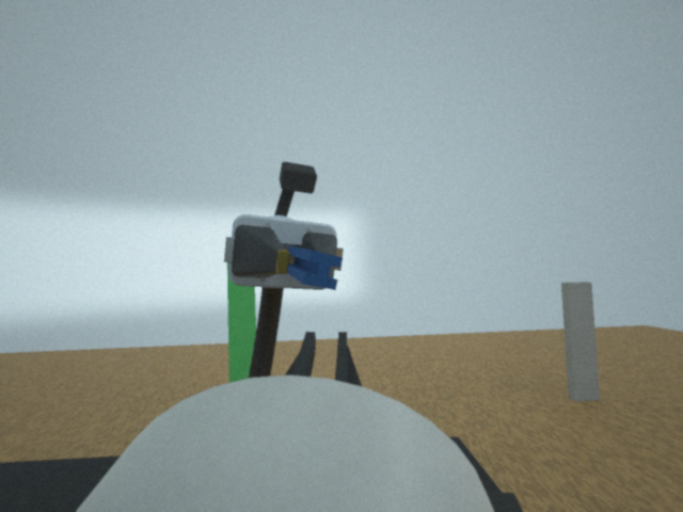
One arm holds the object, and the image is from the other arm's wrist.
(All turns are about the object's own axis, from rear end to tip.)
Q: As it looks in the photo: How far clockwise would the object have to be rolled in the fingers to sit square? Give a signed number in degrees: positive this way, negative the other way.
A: -8

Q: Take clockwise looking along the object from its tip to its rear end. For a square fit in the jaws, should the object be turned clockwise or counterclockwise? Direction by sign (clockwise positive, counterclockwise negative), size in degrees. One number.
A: -8

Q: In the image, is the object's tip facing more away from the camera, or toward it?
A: Toward
